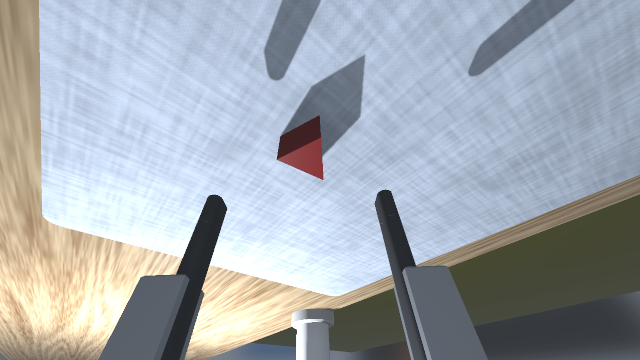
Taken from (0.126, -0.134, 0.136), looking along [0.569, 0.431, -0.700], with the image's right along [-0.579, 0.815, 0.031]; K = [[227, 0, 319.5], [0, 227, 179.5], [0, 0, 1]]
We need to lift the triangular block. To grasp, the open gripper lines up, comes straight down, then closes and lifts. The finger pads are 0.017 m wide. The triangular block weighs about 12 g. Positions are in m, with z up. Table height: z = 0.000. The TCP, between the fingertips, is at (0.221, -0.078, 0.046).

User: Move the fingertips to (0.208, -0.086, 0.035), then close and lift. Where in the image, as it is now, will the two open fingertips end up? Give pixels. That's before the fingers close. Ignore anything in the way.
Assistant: (224, 172) and (377, 168)

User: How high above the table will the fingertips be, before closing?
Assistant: 0.035 m

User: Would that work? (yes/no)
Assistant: no

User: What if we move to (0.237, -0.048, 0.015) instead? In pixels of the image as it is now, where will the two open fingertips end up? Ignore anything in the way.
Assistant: (265, 196) and (380, 193)

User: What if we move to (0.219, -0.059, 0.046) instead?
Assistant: (255, 211) and (398, 207)
